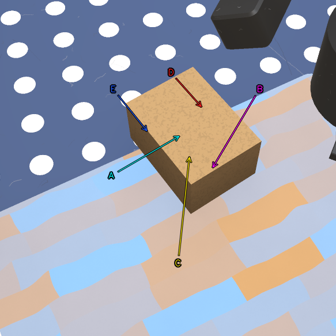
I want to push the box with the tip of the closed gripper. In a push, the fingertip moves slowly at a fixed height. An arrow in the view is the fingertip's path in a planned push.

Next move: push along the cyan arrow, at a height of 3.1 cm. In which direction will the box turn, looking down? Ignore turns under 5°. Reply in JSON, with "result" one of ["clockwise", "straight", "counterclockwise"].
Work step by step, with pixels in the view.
The push goes from (118, 171) to (179, 136).
In the view, it goes mostly right.
The center of mass is at (191, 139). Projected to the push's height, it's at (192, 128).
The push's line passes through the center of mass.
Pushing right, through the center of mass, slides it with almost no turn.
Answer: {"result": "straight"}
